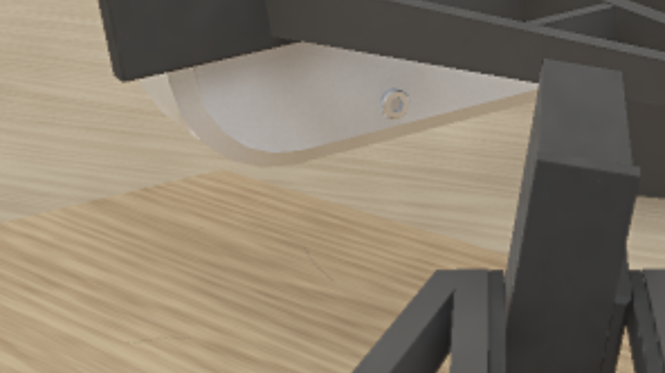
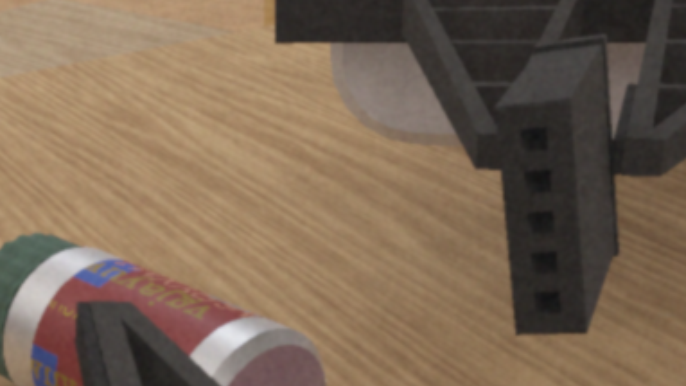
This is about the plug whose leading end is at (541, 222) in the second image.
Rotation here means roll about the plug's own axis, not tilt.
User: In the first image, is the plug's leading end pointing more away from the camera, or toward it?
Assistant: away
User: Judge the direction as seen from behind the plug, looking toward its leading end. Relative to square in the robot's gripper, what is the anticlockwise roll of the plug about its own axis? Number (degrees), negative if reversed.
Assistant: -9.0
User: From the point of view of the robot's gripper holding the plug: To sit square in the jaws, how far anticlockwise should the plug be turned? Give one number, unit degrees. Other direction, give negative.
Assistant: 9.0
